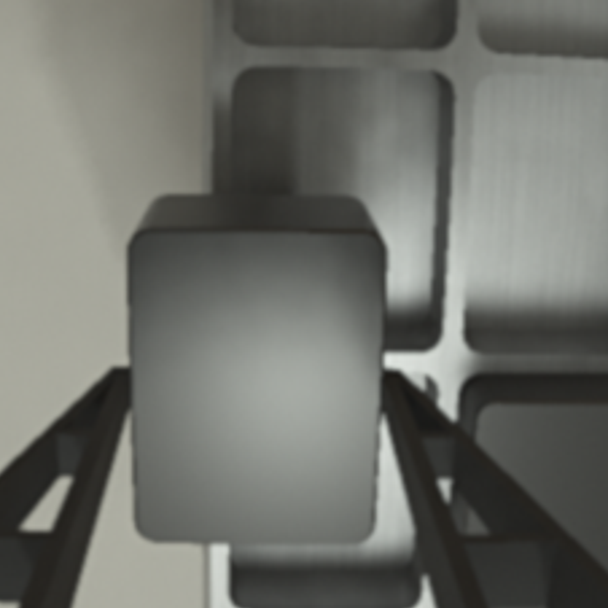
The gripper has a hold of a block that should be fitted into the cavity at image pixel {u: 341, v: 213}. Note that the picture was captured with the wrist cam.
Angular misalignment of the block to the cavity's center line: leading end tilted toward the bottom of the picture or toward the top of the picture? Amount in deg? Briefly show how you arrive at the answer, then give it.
Leading end at (256, 336)
30 mm back along its center line: (256, 393)
If it were straight, that would be at (256, 393)
The difference has a component of 0.0 px toward the top of the picture
At about 6.33 px/mm, that's 0.0 / 6.33 = 0.0 mm
Its back end leans asin(0.0 / 30) = 0° that way
So: 0 degrees
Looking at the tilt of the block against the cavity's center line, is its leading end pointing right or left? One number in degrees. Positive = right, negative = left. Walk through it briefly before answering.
Leading end at (256, 336)
30 mm back along its center line: (256, 393)
If it were straight, that would be at (256, 393)
The difference has a component of 0.0 px left
At about 6.73 px/mm, that's 0.0 / 6.73 = 0.0 mm
Its back end leans asin(0.0 / 30) = 0° that way
So: 0
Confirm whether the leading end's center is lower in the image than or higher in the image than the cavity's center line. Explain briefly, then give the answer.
Leading end at (256, 336), cavity at (341, 213)
Gap along the axis ≈ 7.0 mm
Pushed straight in, it lands at (256, 324)
Its miss has a component of 111.8 px toward the bottom of the picture
Scale that way ≈ 5.45 px/mm
Offset = 111.8 / 5.45 = 20.5 mm
So: Lower
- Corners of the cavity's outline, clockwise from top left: (231, 65), (456, 71), (442, 354), (229, 351)
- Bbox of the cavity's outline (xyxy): [229, 65, 456, 354]
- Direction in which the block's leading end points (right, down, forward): [0.02, -0.27, 0.96]
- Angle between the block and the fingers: 0 degrees
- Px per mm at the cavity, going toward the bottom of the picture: 5.6
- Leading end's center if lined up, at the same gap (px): (344, 221)
